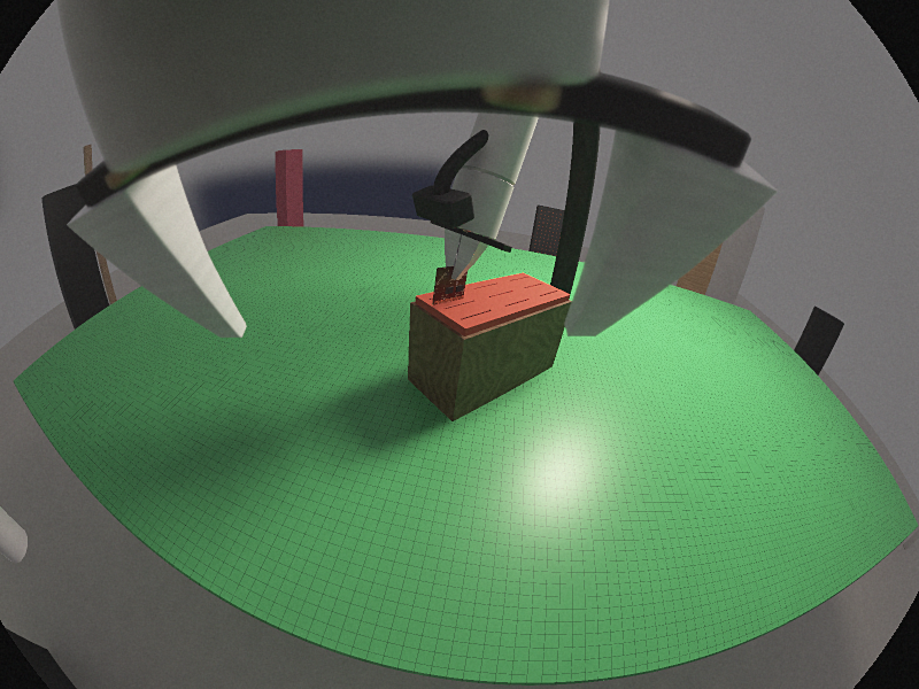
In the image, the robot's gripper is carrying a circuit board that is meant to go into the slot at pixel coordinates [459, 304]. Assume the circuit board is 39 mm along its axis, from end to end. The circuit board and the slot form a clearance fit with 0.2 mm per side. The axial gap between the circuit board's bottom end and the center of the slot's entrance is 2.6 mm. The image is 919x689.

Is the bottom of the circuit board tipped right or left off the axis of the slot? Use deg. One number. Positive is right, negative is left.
-2

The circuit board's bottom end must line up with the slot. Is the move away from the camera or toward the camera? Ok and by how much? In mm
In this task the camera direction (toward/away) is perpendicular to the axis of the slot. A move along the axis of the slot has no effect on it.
Can't tell exactly from this view: somewhere between 6.0 mm toward and 6.0 mm away. A closer look or another angle would help.
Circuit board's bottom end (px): (448, 301)
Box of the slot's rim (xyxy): [443, 300, 474, 308]
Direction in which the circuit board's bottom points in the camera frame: [-0.14, 0.84, 0.52]
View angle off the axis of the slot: 65°
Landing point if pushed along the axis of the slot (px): (447, 303)
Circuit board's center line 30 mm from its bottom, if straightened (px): (451, 274)
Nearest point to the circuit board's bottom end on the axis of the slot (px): (459, 302)
